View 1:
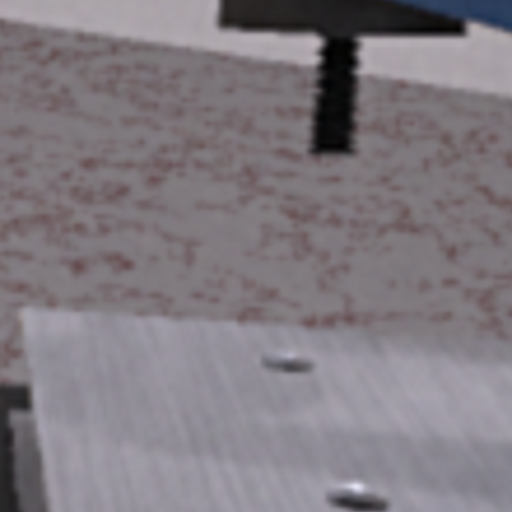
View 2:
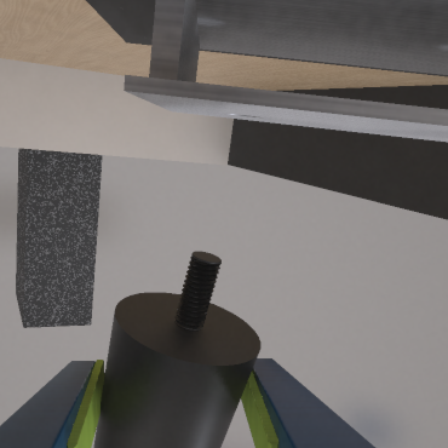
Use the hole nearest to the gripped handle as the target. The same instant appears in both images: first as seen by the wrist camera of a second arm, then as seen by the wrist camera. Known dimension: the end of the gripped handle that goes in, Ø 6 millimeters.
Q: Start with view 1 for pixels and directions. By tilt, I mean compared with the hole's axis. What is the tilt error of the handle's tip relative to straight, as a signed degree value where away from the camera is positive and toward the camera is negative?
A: -7°

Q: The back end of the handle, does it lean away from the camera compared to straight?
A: Yes

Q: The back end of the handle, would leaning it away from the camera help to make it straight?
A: No

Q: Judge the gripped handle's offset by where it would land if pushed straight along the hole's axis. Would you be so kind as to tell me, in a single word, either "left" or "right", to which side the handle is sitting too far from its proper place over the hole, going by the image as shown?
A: right

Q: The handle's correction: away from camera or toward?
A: Toward the camera.

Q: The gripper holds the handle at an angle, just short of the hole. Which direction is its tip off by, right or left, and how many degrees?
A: Right, 5 degrees

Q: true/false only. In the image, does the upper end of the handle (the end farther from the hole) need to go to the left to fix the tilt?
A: false
